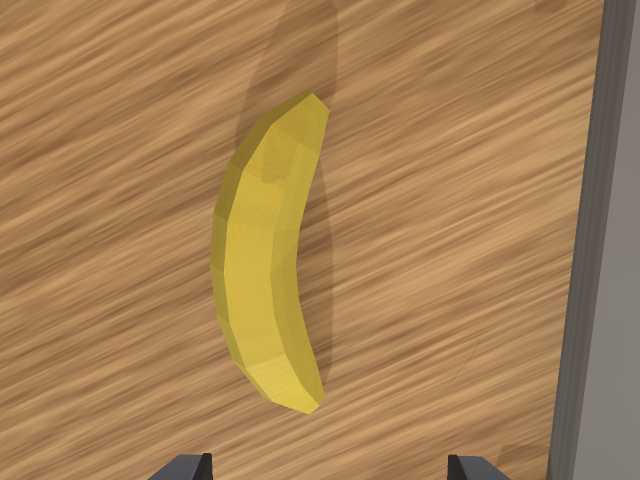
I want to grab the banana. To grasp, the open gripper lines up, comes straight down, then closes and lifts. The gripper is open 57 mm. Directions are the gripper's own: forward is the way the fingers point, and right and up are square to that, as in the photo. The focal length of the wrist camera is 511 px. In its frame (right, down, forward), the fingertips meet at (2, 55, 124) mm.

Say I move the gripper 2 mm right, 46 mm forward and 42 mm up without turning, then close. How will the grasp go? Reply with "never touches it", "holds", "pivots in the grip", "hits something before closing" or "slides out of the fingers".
hits something before closing
